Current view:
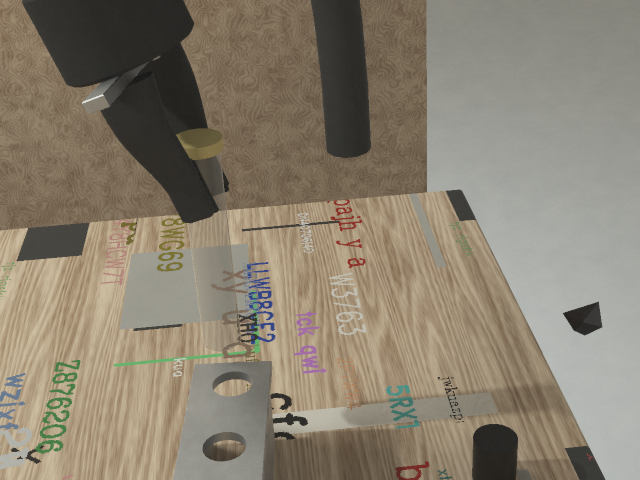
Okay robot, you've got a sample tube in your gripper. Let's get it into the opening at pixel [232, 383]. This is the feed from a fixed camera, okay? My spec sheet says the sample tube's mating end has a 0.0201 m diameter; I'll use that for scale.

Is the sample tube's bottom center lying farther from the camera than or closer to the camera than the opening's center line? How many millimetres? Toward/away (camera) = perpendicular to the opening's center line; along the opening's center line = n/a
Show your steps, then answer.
Bottom at (222, 341), opening at (232, 383)
Gap along the axis ≈ 4.9 mm
Pushed straight in, it lands at (223, 349)
Its miss has a component of 35.6 px farther from the camera
Scale that way ≈ 1.12 px/mm
Offset = 35.6 / 1.12 = 31.8 mm
So: 31.8 mm farther

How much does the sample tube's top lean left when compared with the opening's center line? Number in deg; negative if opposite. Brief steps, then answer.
Bottom at (222, 341)
50 mm back along its center line: (212, 260)
If it were straight, that would be at (212, 260)
The difference has a component of 0.1 px left
At about 1.97 px/mm, that's 0.1 / 1.97 = 0.1 mm
Its top leans asin(0.1 / 50) = 0° that way
So: 0

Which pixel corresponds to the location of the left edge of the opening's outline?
(212, 386)

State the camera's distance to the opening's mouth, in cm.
51.1 cm

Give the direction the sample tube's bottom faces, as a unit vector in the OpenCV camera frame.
[0.06, 0.87, 0.48]

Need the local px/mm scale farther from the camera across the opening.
1.2
